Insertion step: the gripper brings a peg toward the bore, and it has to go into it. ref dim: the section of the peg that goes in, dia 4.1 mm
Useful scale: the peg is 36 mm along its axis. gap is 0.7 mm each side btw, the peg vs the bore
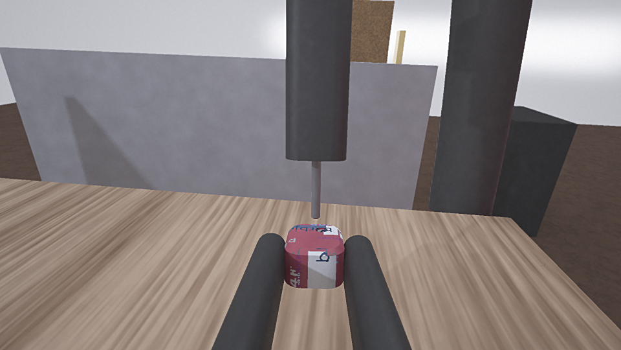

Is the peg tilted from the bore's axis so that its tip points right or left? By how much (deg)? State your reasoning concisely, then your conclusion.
Tip at (315, 217)
20 mm back along its center line: (316, 174)
If it were straight, that would be at (316, 173)
The difference has a component of 0.3 px left
At about 2.31 px/mm, that's 0.3 / 2.31 = 0.1 mm
Its back end leans asin(0.1 / 20) = 0° that way
So: 0 degrees

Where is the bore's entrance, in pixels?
(321, 229)

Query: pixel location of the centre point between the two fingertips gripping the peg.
(316, 155)

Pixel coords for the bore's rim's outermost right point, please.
(327, 230)

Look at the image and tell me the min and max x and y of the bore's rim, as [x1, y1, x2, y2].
[315, 227, 327, 232]

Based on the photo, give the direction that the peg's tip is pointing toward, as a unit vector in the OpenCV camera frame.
[-0.01, 0.96, 0.28]

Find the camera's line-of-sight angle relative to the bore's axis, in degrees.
69

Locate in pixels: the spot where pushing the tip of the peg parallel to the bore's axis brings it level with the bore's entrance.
(315, 229)

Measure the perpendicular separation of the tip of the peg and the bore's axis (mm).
2.8
